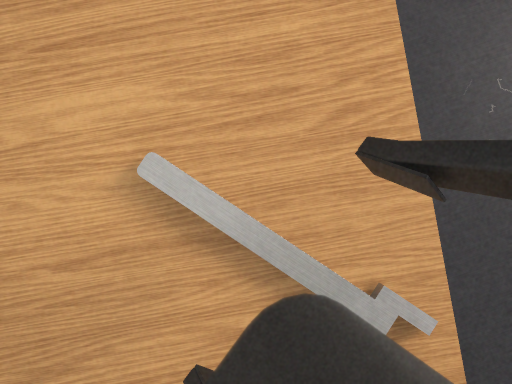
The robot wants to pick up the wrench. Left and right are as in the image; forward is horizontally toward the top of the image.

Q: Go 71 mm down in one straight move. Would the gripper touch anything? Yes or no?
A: Yes
